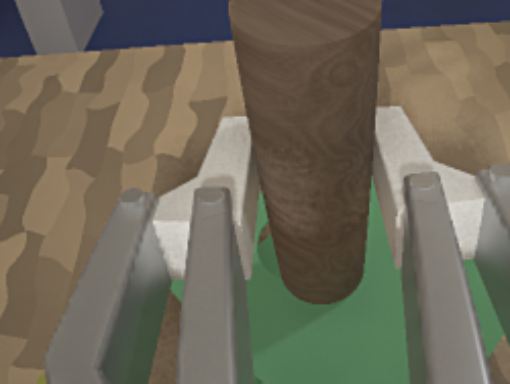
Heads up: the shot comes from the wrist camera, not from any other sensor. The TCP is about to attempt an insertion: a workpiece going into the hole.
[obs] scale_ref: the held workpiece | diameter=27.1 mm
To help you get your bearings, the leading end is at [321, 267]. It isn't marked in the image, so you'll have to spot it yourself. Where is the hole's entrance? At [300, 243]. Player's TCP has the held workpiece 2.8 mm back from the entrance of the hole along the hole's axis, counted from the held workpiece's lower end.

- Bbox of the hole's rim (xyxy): [257, 208, 343, 281]
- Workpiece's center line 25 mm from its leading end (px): [319, 227]
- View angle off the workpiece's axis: 26.8 deg
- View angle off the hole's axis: 30.1 deg
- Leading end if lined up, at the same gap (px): [299, 239]
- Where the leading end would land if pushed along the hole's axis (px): [322, 270]
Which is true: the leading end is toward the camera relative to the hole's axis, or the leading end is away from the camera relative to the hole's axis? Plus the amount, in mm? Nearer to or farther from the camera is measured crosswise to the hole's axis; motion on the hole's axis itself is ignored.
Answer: 11.3 mm toward
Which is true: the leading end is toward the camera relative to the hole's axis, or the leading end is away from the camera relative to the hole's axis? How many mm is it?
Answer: 11.3 mm toward
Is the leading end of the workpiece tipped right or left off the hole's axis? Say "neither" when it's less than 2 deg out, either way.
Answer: neither
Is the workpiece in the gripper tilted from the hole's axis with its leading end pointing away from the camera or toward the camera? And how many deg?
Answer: 0.3 deg away
